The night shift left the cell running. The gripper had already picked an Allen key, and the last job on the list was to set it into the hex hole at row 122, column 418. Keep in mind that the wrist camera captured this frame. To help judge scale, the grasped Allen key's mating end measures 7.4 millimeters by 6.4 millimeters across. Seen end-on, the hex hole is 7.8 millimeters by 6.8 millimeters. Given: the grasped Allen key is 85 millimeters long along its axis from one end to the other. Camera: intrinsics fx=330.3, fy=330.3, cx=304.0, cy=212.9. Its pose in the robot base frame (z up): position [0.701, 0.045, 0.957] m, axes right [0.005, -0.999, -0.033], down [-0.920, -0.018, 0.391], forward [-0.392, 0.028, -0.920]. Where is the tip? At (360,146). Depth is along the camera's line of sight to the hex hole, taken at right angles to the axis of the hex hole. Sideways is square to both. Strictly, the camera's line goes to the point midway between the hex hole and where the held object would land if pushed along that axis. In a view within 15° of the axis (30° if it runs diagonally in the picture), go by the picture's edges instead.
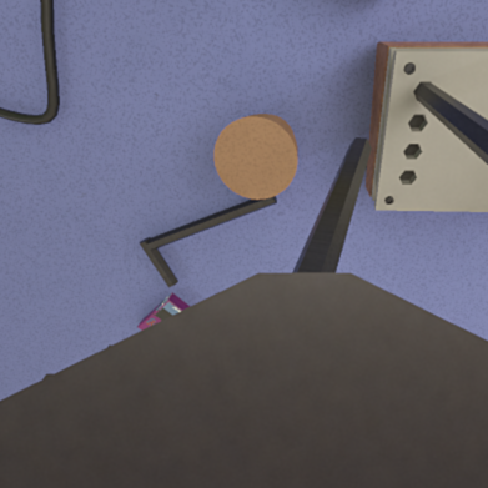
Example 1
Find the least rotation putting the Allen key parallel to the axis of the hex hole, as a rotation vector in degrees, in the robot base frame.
[13, 1, 2]
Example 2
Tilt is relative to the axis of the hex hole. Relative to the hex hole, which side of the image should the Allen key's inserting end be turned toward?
Left
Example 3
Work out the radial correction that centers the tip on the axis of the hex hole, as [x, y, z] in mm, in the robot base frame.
[0.6, -25.2, 0.1]
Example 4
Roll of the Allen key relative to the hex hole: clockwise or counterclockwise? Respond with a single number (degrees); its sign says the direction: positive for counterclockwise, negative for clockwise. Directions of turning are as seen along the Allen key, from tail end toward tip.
0.0
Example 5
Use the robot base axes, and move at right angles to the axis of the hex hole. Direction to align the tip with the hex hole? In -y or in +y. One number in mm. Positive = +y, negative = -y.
-25.2
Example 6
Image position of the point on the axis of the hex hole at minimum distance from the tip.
(438,145)
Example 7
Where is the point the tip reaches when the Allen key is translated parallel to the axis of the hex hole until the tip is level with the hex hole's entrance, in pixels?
(353,123)
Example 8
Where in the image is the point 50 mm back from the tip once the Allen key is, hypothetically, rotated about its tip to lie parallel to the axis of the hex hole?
(388,234)
